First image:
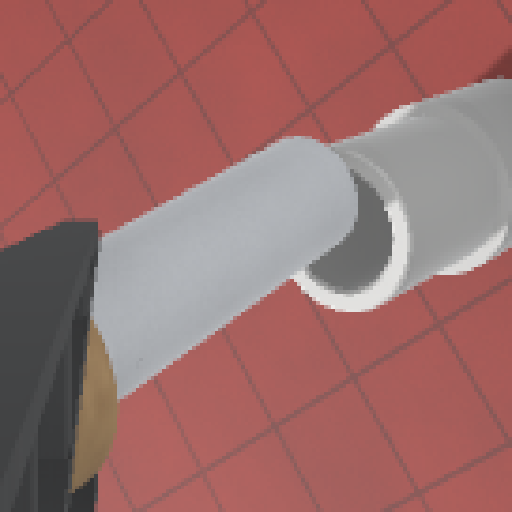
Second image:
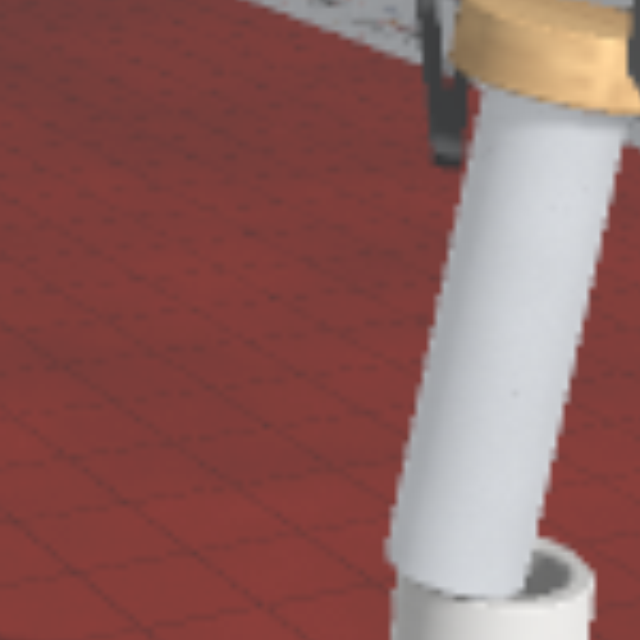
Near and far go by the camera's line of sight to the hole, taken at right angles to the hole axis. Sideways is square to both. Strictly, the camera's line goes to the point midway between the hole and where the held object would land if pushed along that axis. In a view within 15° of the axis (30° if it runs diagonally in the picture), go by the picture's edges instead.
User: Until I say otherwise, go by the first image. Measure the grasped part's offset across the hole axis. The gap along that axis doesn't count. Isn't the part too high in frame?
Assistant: Yes
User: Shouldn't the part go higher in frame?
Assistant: No
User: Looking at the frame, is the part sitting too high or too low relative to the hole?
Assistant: Too high
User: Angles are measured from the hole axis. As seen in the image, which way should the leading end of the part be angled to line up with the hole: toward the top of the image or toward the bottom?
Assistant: bottom
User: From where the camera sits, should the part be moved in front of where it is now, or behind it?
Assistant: in front
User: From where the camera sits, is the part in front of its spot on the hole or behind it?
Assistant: behind
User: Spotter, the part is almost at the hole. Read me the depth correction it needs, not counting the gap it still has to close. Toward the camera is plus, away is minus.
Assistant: +1.8 mm
